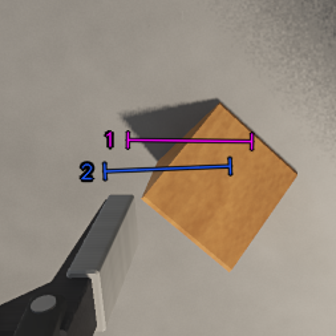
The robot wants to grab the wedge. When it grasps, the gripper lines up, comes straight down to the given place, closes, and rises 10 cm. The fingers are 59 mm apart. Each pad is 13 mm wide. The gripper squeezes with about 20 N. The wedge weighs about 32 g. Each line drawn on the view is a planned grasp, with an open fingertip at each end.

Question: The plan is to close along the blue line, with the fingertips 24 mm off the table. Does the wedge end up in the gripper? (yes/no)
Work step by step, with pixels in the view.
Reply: Open fingertips: (104, 171) and (230, 166)
Way in: clear.
The fingers overlap it by 12 mm from their tips.
They meet a corner or a slope.
That's too steep for friction to hold.
Answer: no
